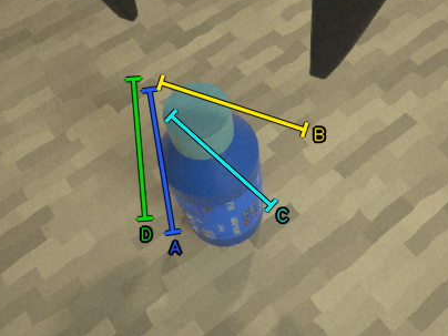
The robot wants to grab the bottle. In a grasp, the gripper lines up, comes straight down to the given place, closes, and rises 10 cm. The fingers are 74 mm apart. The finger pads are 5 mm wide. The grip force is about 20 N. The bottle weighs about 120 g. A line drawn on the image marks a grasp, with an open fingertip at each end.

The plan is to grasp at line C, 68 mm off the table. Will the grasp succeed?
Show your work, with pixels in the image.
Open fingertips: (171, 115) and (271, 205)
Way in: clear.
The fingers overlap it by 45 mm from their tips.
Width at the pads: 48 mm
Once gripped, the pads press on it head-on.
Weight: about 120 g
Center of mass: (216, 177), 4 mm horizontally from the middle of where it's gripped
The pads can hold that.
Answer: Yes.
